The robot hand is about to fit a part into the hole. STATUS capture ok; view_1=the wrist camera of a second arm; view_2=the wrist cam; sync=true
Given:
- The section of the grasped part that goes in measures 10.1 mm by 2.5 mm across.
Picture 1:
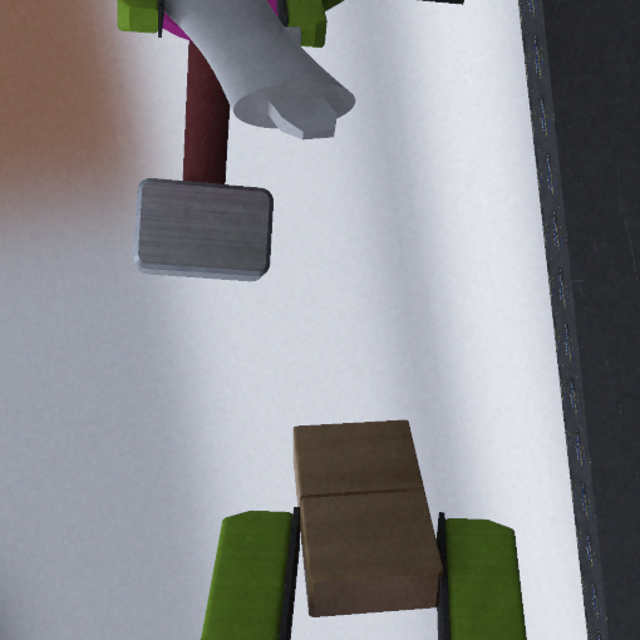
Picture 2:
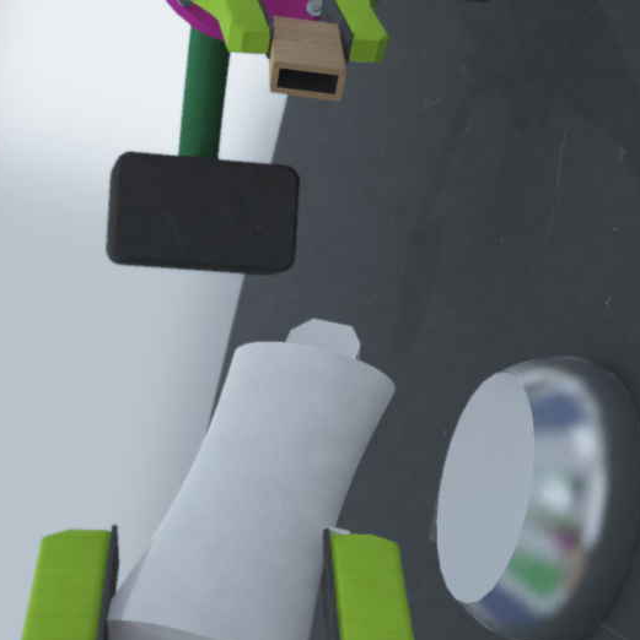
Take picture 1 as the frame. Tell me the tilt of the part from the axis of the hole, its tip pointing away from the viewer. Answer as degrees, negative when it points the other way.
+6

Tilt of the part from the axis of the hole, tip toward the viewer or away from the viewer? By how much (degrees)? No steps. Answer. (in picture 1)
Away, 6°

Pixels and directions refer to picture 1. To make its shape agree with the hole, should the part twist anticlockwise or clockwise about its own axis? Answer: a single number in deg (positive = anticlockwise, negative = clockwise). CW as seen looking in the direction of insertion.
-6

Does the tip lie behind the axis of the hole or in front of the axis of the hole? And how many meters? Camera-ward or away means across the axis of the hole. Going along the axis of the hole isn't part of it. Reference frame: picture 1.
In front, 0.0067 m

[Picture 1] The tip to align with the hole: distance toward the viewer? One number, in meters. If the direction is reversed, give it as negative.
-0.0067

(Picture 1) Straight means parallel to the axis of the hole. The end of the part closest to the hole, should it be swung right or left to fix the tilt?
It should be swung left.

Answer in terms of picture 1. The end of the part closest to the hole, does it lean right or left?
It leans right.

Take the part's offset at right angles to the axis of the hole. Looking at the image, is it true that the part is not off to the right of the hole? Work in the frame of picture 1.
No

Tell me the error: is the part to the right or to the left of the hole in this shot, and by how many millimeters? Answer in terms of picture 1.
To the right, 3.2 millimeters

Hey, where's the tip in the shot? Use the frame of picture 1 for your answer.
(318, 134)

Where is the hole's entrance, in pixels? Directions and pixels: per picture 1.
(350, 442)

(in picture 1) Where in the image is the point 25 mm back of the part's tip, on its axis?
(268, 70)

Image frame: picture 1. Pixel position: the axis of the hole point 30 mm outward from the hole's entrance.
(327, 303)

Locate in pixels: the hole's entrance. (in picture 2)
(307, 81)

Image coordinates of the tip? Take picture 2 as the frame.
(332, 326)

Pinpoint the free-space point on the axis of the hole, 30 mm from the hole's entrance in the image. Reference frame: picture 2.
(314, 153)

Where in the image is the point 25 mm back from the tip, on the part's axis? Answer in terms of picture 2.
(285, 439)

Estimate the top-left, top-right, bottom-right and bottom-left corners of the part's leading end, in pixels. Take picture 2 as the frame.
(313, 318), (352, 326), (351, 334), (312, 326)

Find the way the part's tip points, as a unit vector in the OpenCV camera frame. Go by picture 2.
[0.31, -0.60, 0.74]

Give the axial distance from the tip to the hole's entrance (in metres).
0.0697 m

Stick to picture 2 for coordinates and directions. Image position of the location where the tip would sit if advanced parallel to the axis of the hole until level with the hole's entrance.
(312, 116)

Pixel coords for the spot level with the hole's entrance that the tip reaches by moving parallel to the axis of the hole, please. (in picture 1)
(369, 396)

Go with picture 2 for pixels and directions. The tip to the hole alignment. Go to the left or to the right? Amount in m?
Left, 0.0003 m
